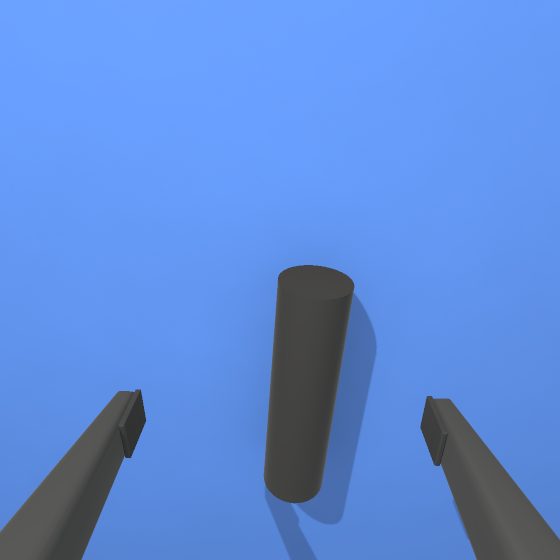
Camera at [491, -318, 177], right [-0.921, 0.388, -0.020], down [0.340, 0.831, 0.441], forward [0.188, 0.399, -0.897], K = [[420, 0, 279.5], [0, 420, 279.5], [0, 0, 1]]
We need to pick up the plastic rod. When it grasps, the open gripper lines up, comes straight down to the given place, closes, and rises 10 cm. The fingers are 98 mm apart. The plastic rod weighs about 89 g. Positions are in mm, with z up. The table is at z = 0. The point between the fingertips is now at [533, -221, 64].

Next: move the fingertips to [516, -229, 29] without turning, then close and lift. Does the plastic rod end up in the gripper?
No
